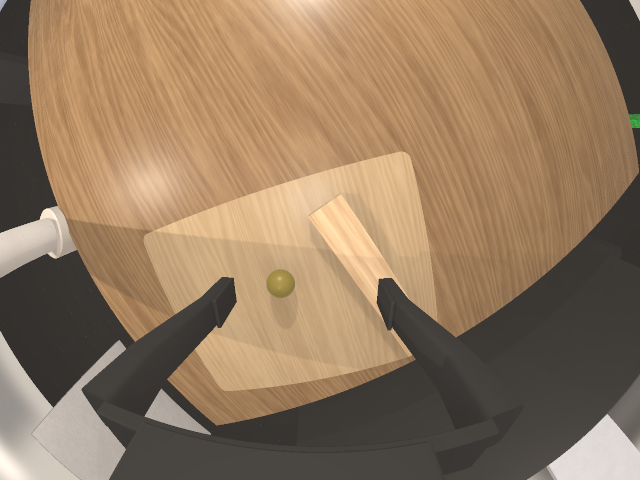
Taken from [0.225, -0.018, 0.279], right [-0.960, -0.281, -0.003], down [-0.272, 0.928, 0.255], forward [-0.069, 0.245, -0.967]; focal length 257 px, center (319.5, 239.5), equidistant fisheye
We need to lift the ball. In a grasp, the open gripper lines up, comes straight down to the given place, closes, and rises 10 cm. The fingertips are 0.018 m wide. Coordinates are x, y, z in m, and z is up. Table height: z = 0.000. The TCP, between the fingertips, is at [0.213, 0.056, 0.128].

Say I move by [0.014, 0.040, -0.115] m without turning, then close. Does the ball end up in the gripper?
Yes.
